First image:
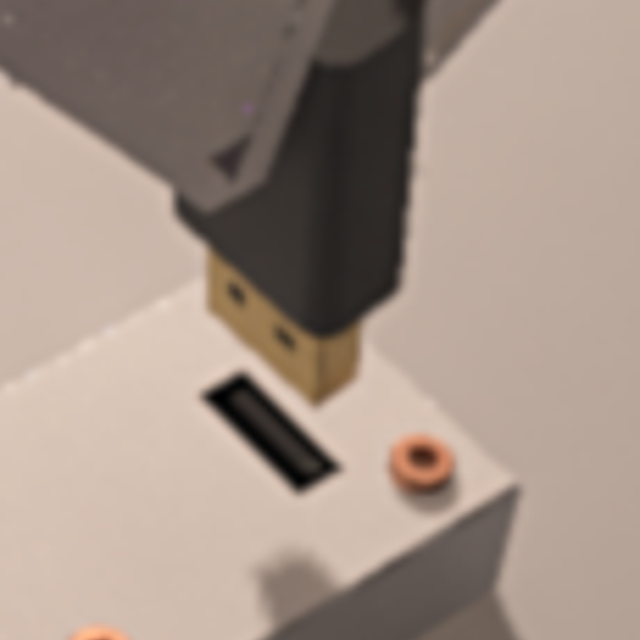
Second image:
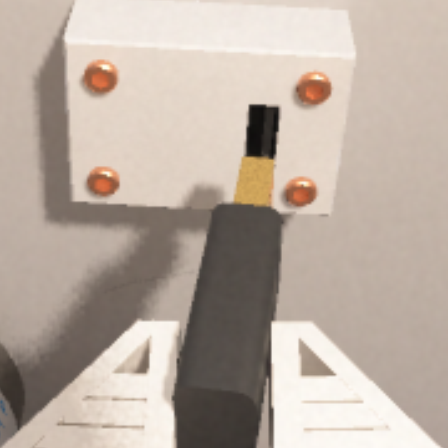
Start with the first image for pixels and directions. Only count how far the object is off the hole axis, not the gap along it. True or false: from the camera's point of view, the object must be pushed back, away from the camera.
True
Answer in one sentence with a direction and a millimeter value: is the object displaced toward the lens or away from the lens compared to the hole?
It is displaced 1.0 mm toward the lens.
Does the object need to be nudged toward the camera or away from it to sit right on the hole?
Away from it
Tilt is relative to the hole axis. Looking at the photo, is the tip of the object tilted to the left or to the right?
To the right.
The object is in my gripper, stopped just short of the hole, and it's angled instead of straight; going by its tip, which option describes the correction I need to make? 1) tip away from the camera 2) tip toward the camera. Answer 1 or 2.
2
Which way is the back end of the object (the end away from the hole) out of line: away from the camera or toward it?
Toward it
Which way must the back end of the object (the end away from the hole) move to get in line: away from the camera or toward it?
Away from the camera
